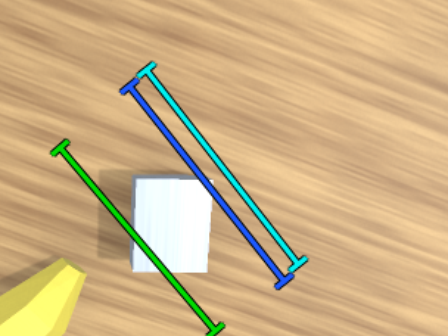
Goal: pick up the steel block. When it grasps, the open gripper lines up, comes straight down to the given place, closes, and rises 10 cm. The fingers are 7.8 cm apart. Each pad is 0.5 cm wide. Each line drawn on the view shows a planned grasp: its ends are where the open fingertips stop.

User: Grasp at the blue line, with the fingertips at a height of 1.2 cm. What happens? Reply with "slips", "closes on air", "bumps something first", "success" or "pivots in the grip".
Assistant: slips
